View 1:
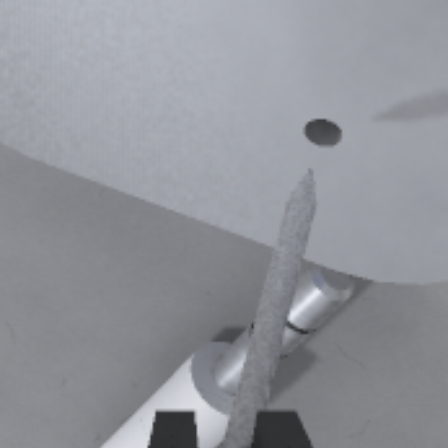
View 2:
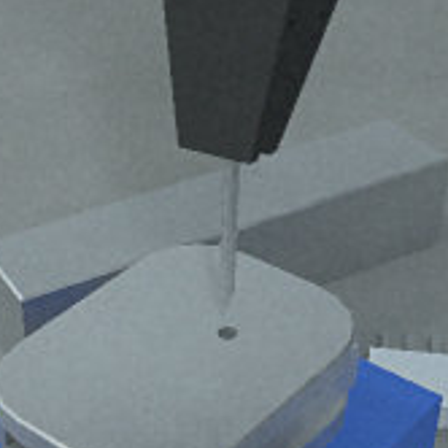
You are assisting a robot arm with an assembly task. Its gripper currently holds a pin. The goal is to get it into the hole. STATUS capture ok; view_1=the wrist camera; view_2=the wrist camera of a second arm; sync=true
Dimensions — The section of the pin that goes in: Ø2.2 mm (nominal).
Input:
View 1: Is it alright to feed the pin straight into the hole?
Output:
Yes. It's lined up and straight, so push it straight in.
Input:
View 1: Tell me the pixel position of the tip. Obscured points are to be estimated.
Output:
[310, 170]
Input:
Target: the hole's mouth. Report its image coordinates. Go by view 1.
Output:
[323, 132]
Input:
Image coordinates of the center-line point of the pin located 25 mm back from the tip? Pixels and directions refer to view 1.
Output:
[242, 431]
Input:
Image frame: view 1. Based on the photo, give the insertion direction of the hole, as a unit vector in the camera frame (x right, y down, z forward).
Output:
[0.29, -0.70, 0.66]
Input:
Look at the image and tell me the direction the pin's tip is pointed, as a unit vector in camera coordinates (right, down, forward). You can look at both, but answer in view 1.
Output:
[0.29, -0.70, 0.66]
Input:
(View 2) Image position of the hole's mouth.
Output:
[227, 333]
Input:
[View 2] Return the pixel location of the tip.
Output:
[226, 309]
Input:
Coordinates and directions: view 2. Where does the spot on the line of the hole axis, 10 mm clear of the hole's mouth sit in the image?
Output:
[229, 278]
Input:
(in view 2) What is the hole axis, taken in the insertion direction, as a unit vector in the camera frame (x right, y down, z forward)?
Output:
[0.05, 0.78, 0.62]
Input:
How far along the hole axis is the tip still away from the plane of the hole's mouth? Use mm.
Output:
4 mm
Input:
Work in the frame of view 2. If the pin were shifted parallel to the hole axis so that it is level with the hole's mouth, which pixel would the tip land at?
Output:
[225, 333]
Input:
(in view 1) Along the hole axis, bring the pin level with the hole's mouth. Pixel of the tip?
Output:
[320, 130]
